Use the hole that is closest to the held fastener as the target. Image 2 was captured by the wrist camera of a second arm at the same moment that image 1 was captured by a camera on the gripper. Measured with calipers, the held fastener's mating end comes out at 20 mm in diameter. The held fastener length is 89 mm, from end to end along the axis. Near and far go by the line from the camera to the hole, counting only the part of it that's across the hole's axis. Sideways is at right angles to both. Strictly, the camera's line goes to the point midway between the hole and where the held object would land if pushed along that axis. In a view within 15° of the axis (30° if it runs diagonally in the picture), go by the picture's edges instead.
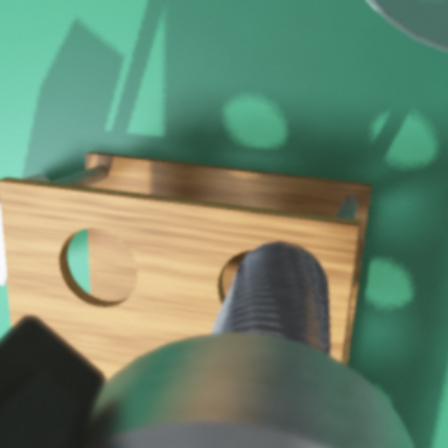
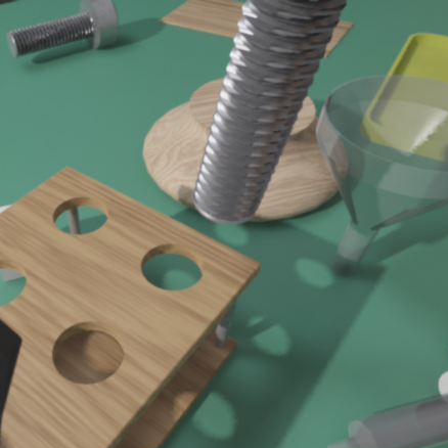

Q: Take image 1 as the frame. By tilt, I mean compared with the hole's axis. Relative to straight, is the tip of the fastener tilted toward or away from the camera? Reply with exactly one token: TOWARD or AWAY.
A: AWAY

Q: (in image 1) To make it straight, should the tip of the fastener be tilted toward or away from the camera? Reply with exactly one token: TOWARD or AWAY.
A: TOWARD

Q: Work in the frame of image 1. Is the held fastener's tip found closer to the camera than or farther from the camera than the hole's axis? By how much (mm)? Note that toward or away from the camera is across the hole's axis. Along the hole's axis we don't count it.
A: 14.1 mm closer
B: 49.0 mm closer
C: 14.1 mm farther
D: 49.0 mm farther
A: A

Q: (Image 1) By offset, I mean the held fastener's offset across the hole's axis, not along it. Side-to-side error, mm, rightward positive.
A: 3.9 mm

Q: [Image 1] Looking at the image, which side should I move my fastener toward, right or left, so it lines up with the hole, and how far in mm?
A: Left, 3.9 mm

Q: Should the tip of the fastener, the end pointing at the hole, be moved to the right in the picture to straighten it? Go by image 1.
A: Yes

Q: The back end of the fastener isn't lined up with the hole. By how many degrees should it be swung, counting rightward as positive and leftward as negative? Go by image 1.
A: -5.7°
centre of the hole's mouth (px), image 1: (258, 290)
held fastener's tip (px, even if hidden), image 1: (281, 286)
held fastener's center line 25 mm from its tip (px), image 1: (272, 332)
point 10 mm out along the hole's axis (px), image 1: (250, 304)
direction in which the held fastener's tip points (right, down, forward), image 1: [0.05, -0.38, 0.92]
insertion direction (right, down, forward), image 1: [0.17, -0.38, 0.91]
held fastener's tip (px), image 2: (224, 202)
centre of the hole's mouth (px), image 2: (172, 266)
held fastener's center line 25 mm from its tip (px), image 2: (248, 131)
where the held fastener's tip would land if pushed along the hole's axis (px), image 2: (213, 259)
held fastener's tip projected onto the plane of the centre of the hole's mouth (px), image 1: (300, 252)
